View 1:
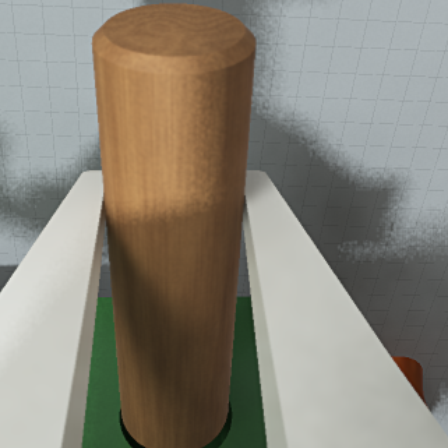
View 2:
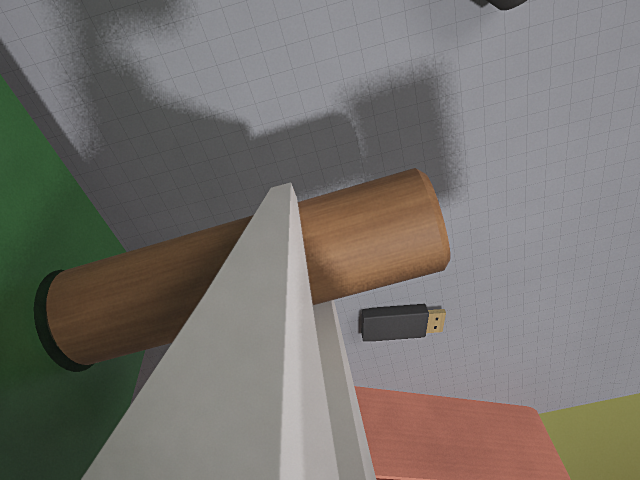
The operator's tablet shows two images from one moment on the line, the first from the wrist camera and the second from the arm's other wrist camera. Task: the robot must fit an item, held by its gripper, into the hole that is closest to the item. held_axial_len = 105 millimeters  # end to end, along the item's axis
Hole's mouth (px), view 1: (175, 412)
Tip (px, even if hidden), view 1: (174, 410)
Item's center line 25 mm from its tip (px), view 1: (174, 346)
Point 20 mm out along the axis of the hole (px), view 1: (175, 363)
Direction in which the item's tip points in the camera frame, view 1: [-0.02, 0.82, 0.58]
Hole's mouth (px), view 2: (72, 319)
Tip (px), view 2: (75, 317)
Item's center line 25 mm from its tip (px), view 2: (155, 295)
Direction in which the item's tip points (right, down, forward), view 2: [-0.96, 0.27, 0.11]
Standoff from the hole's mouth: 1.1 mm
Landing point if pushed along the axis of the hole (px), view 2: (72, 318)
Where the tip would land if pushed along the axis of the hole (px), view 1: (174, 412)

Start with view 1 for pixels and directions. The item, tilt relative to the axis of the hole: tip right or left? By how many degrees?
0 deg
